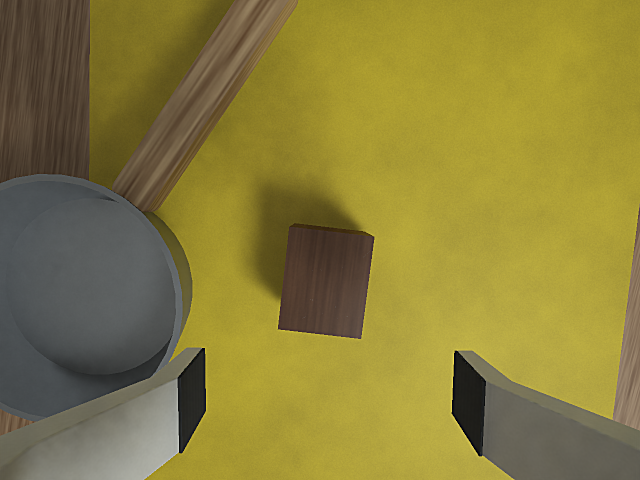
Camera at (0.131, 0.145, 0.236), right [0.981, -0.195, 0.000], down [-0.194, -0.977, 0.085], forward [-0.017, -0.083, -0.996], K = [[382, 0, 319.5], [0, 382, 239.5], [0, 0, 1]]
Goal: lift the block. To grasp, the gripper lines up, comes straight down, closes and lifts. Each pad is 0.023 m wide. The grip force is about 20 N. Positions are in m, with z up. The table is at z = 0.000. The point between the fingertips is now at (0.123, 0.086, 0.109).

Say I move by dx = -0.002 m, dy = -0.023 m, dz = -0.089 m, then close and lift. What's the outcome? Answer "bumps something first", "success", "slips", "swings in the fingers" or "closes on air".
closes on air
